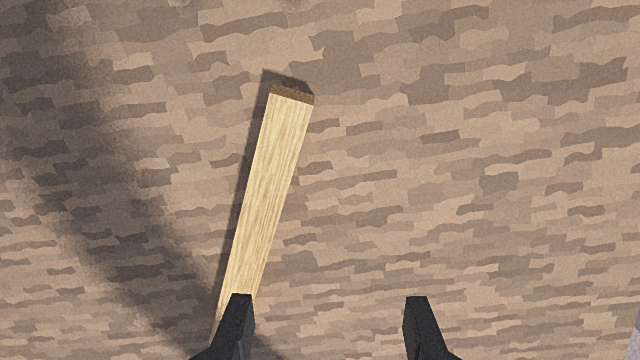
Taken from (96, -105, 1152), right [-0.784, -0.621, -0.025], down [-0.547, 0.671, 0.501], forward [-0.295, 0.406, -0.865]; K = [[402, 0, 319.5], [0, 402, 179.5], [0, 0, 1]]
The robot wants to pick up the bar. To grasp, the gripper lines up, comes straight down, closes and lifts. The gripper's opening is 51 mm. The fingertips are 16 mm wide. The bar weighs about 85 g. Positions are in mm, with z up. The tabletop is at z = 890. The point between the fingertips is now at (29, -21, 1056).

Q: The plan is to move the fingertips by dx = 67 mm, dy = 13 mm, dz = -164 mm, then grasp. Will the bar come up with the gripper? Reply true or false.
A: false

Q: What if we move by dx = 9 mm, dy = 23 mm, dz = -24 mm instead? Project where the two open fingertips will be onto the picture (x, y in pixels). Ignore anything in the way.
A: (214, 283) and (339, 285)

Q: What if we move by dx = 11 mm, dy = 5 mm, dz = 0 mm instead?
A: (220, 302) and (371, 304)

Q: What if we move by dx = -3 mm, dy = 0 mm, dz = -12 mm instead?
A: (265, 287) and (404, 289)
